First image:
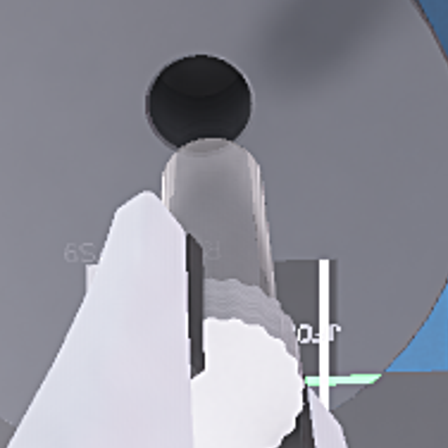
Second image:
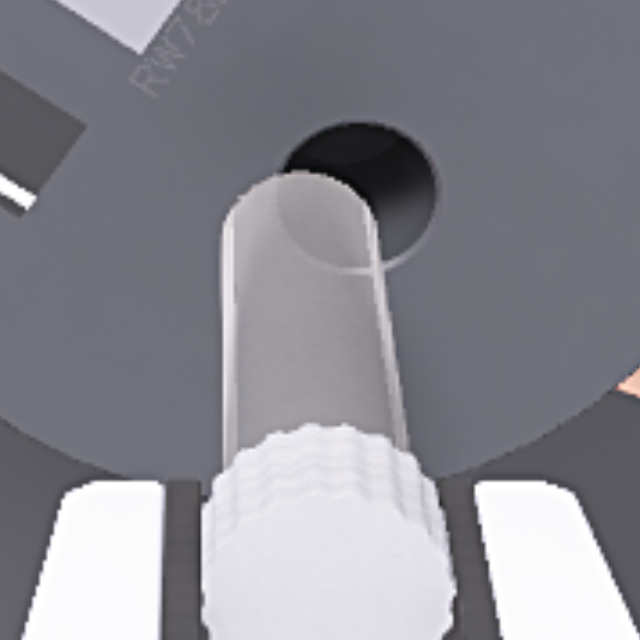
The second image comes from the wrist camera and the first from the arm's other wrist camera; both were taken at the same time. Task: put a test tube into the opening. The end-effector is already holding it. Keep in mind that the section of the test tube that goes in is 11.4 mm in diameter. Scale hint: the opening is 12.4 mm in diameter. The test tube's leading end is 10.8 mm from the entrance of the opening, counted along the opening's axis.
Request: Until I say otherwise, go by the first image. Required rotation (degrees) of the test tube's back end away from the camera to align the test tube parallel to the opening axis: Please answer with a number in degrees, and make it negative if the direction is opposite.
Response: 0

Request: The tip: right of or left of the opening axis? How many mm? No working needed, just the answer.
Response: right, 1 mm

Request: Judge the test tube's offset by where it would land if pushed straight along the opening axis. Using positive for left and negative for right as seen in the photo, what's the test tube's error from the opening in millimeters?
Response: -1 mm

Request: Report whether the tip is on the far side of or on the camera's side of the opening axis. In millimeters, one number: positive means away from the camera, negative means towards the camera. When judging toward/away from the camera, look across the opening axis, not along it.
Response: +5

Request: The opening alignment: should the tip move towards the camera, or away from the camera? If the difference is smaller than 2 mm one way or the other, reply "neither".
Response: towards

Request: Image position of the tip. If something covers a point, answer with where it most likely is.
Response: [212, 181]

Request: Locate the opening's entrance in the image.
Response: [200, 105]

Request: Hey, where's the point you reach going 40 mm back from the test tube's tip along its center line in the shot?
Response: [219, 362]

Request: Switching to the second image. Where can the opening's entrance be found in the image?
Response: [356, 199]

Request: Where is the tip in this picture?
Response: [299, 237]

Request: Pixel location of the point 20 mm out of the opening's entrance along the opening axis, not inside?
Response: [373, 323]

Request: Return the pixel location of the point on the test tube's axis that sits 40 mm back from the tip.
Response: [323, 549]

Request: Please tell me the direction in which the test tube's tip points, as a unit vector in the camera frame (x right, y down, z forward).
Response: [0.00, -0.46, 0.89]

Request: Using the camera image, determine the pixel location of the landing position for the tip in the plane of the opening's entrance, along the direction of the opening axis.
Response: [294, 174]

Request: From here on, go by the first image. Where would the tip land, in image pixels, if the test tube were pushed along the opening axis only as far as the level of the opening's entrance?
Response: [210, 145]
